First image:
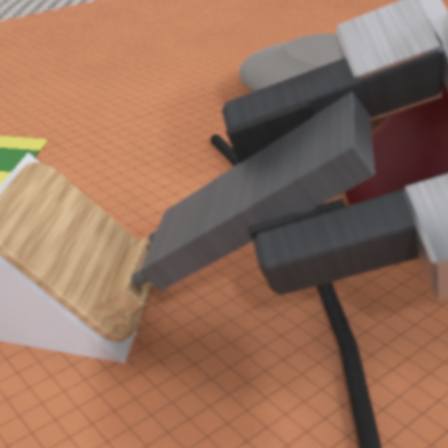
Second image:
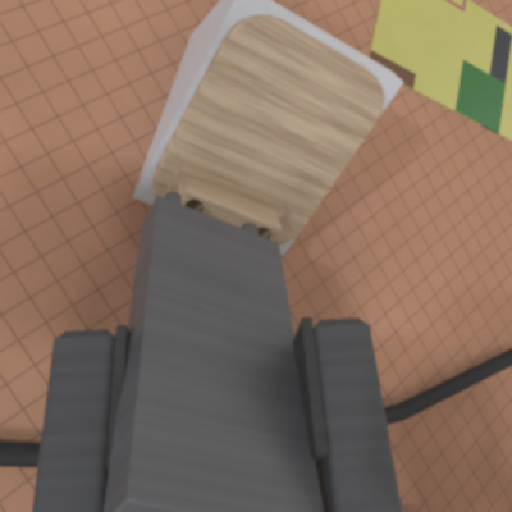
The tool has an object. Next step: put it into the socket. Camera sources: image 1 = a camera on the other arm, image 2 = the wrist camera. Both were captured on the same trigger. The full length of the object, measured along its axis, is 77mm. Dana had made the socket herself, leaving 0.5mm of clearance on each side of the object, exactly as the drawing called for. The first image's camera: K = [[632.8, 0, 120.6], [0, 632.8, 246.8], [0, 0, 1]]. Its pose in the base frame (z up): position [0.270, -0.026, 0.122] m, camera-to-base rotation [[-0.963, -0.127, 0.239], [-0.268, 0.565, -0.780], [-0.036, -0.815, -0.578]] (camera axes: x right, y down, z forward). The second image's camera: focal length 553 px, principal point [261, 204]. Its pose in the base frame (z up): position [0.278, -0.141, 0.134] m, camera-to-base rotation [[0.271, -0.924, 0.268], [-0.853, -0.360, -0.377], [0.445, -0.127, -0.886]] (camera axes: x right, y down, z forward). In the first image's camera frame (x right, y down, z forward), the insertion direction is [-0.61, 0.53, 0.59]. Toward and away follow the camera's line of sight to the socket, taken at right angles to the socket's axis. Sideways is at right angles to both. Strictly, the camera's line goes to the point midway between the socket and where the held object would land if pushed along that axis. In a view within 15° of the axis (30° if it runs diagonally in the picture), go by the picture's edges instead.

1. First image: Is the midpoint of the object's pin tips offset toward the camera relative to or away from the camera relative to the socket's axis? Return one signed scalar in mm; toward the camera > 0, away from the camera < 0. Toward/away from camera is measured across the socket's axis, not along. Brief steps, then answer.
The first image: tip at [144, 259], socket at [144, 268]
The second image: tip at [211, 212], socket at [229, 221]
Let g be the gap along the axis, d the offset away from the first image's camera, and s the offset downward in the first image
s ≈ -2.5 mm
In the first image it looks 1.7 mm out along the axis: 0.81 g + 0.59 d = 1.7
In the second image it looks -3.9 mm across the axis (right is positive): 0.57 d - 0.82 s = -3.9
Solving: g = 9.7 mm, d = -10.4 mm
So: +10.4
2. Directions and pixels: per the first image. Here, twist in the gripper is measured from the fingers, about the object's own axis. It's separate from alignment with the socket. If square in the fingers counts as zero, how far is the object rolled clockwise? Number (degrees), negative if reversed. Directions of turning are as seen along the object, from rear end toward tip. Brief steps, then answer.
Across its tip, its midline runs from [139, 255] to [148, 264]
Square in the fingers, that would run from [139, 257] to [148, 261]
So it's rolled about 29° clockwise
So: +29
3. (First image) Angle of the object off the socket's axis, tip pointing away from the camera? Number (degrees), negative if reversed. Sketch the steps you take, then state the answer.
If it were straight, the object would be seen about 55° from end-on
It's seen about 57° from end-on
Its rear end leans 57 - 55 = 2° away from the camera, so its tip points toward the camera
So: -2
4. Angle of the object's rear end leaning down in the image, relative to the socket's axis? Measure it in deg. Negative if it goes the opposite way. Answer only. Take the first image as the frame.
+7
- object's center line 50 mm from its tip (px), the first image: [274, 182]
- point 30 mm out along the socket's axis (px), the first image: [204, 220]
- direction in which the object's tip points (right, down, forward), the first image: [-0.70, 0.44, 0.56]
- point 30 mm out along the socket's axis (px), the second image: [242, 289]
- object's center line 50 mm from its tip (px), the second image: [216, 378]
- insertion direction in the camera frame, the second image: [-0.15, -0.52, 0.84]
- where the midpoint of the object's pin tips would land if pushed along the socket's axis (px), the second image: [209, 194]
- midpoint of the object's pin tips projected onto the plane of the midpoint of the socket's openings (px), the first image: [125, 274]
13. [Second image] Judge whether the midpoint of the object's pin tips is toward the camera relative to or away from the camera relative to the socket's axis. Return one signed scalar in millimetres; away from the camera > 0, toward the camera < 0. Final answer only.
-10.0
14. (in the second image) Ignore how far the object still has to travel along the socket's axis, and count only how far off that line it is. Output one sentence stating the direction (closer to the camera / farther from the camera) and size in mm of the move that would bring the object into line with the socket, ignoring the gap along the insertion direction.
Move it 10.0 mm farther from the camera.
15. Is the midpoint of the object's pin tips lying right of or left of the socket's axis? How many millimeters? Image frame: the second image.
left, 4.1 mm
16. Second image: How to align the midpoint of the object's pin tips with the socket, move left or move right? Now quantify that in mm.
right, 4.1 mm
